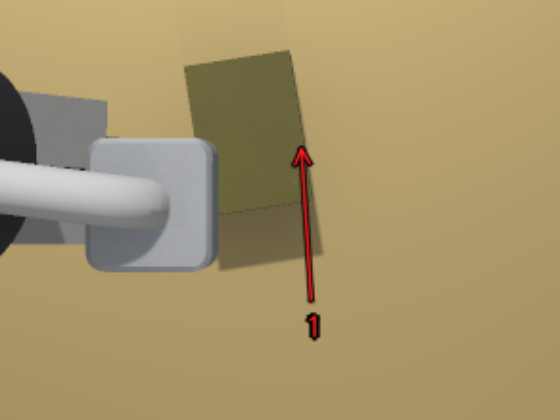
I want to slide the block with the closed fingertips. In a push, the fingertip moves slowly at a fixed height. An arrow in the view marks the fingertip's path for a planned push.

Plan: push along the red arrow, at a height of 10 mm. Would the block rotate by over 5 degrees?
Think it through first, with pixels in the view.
The push goes from (311, 300) to (301, 149).
In the view, it goes mostly up.
The center of mass is at (249, 134).
The push's line passes right of the center of mass.
Pushing up, right of the center of mass, turns it counterclockwise.
Answer: Yes
